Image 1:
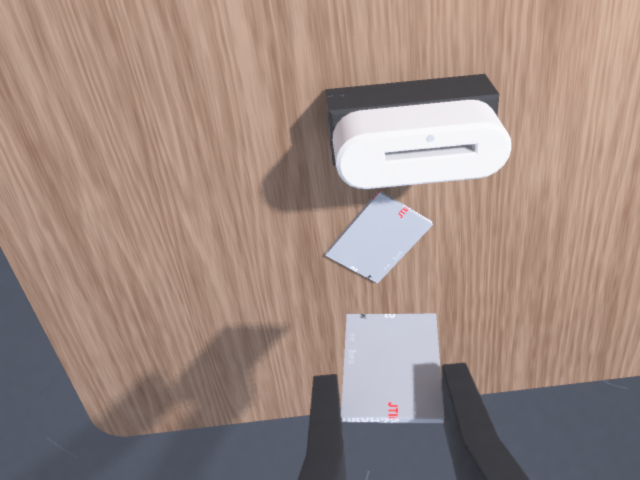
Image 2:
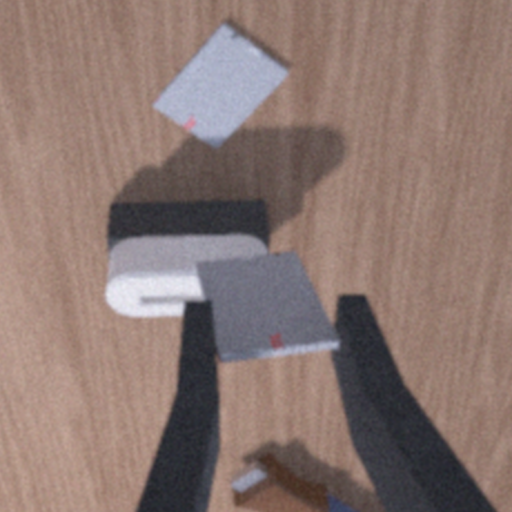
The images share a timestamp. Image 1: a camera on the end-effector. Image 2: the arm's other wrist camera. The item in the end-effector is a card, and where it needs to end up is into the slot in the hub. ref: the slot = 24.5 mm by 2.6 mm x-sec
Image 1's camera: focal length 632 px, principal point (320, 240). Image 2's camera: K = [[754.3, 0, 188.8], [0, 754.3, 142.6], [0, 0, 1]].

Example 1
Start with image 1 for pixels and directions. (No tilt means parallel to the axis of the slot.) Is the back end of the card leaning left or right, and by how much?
Left, 8.8°
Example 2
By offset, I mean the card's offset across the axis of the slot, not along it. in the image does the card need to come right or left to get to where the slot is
right
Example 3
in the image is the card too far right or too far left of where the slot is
too far left
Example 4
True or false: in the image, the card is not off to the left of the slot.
False
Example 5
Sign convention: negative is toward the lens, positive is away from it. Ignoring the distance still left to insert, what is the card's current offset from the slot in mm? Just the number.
31.3
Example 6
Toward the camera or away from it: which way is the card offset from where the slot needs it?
Away
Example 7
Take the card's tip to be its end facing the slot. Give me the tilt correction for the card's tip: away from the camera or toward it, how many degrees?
Away from the camera, 4.9°
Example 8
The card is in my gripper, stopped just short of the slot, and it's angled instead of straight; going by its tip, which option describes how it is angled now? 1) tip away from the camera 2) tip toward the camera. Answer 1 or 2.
2
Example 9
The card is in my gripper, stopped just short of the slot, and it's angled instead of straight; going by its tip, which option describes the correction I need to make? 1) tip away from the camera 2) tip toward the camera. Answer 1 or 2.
1
